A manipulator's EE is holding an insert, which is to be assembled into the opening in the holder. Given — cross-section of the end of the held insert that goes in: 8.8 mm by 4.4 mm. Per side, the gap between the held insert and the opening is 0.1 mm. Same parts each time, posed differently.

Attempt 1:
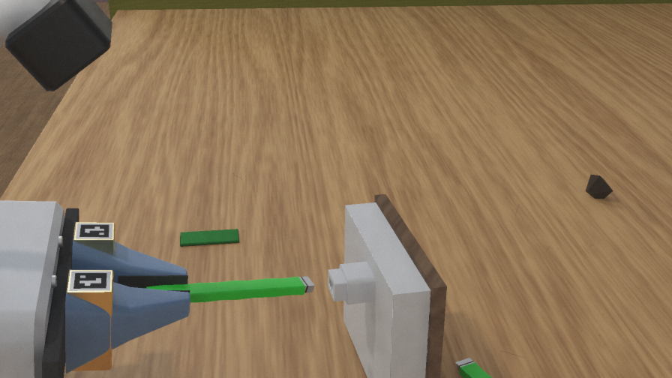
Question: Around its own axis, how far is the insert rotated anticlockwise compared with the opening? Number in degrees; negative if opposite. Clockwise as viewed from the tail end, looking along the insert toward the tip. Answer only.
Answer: 0
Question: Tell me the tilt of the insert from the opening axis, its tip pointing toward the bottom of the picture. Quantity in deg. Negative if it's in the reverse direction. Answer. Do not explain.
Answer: +2

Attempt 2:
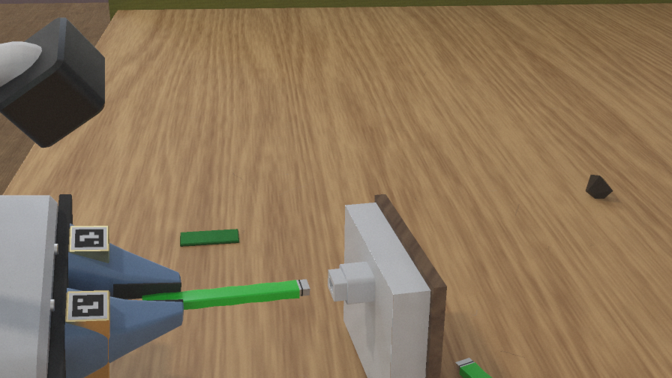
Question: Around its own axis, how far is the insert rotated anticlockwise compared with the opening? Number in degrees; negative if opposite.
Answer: 0
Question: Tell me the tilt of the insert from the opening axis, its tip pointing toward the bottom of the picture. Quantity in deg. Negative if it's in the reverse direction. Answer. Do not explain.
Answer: 0

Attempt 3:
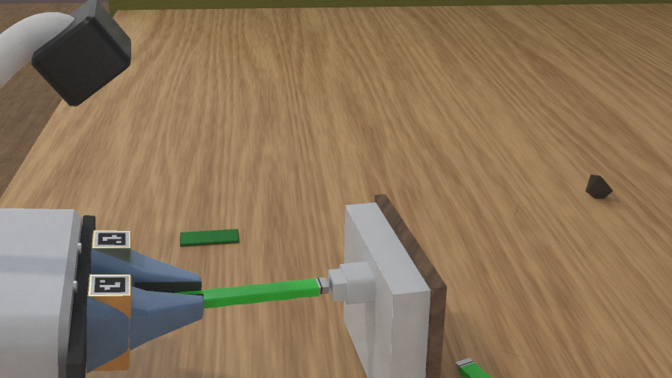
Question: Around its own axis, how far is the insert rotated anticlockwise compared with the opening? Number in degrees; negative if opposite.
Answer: 0
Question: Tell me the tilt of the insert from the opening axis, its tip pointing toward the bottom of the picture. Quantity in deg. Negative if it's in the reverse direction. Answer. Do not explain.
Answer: 0

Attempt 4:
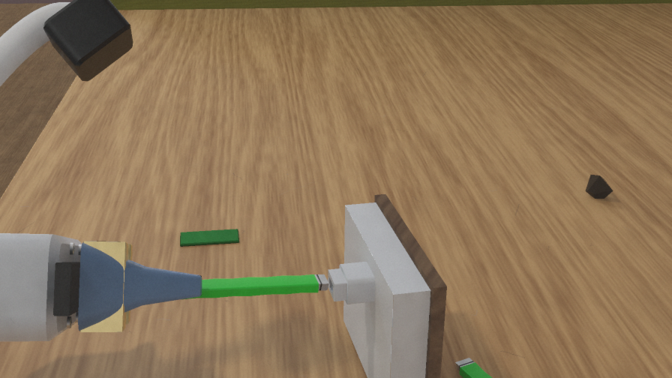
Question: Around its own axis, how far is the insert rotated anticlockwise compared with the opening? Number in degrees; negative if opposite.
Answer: 0
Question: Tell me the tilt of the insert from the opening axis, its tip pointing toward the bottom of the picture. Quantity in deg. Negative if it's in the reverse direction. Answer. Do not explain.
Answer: +3

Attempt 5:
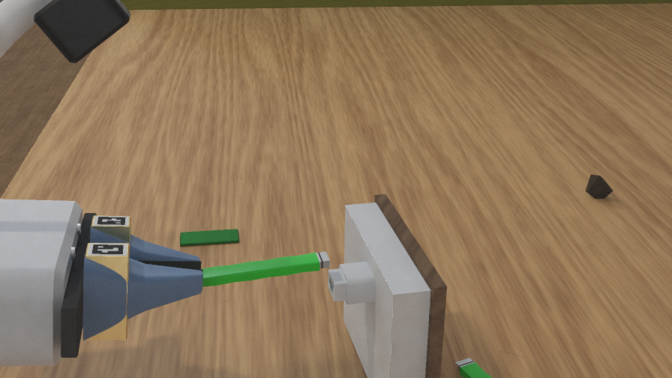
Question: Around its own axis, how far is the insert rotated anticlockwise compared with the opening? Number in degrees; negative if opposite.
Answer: 0
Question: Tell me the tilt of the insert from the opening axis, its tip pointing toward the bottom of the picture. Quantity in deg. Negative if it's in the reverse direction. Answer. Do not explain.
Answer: -2

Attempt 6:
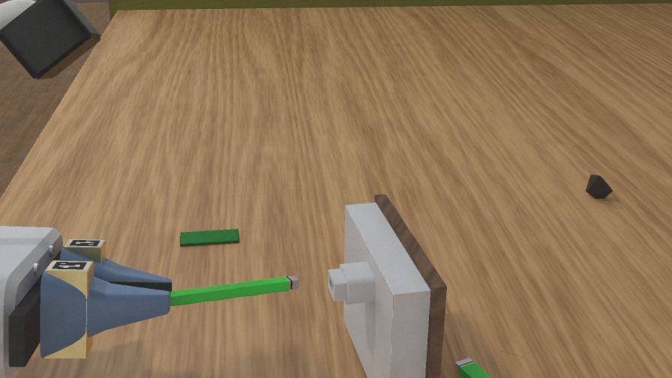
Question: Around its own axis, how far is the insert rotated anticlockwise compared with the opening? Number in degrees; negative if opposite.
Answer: +16
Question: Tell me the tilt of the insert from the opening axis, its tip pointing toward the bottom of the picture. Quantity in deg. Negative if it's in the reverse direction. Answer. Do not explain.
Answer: -1
